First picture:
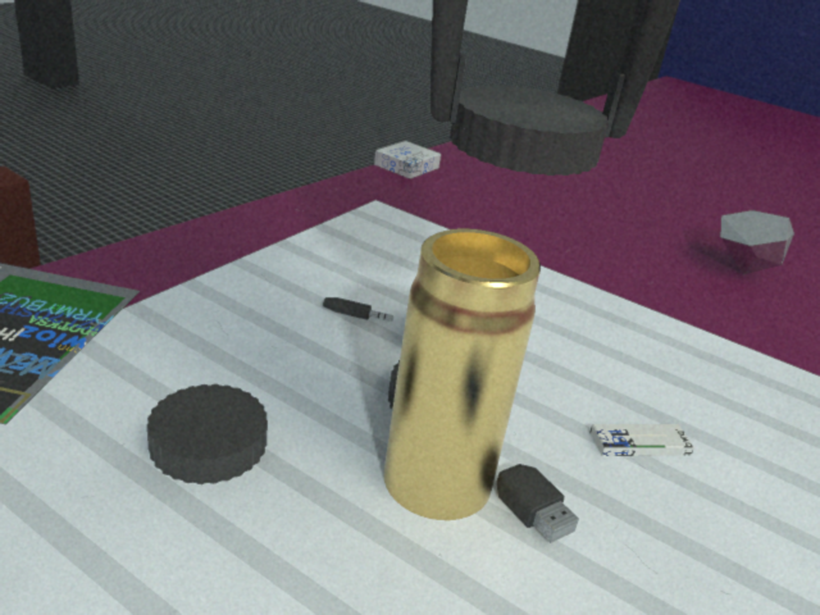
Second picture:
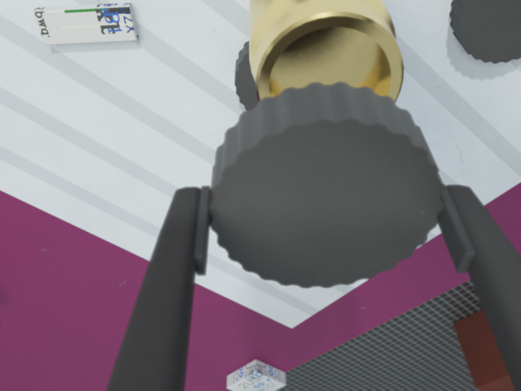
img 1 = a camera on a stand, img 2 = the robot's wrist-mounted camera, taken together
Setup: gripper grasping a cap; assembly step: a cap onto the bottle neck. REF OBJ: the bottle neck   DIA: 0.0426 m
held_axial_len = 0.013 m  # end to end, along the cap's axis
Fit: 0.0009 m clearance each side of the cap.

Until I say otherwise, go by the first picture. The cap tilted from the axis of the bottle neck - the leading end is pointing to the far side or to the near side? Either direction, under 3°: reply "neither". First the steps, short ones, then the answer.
Leading end at (523,146)
10 mm back along its center line: (529,116)
If it were straight, that would be at (529,116)
The difference has a component of 0.0 px to the near side
At about 0.85 px/mm, that's 0.0 / 0.85 = 0.0 mm
Its tail end leans asin(0.0 / 10) = 0° that way
Answer: neither
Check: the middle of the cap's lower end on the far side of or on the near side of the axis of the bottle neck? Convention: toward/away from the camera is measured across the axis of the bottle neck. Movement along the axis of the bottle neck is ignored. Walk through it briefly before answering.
The first picture: leading end at (523,146), bottle neck at (481,254)
The second picture: leading end at (318,176), bottle neck at (329,86)
Let g be the gap along the axis, d the offset away from the first picture's camera, and s the offset to the right in the first picture
s ≈ 6.8 mm
In the first picture it looks 36.7 mm out along the axis: 0.9 g + 0.43 d - 0.01 s = 36.7
In the second picture it looks -7.1 mm across the axis (right is positive): -0.55 d - 0.84 s = -7.1
Solving: g = 39.6 mm, d = 2.5 mm
Answer: Far side
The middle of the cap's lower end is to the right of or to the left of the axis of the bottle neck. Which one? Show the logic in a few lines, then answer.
Leading end at (523,146), bottle neck at (481,254)
Gap along the axis ≈ 39.6 mm
Pushed straight on, it lands at (500,254)
Its miss has a component of 19.4 px right
Scale that way ≈ 2.86 px/mm
Offset = 19.4 / 2.86 = 6.8 mm
Answer: Right
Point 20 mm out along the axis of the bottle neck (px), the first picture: (491,201)
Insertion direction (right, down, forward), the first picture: [-0.12, 0.85, 0.51]
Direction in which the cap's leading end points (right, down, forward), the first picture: [-0.12, 0.85, 0.51]
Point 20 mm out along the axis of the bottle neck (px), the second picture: (338,125)
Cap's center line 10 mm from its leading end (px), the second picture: (323,206)
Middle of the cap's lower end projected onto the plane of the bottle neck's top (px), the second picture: (304,88)
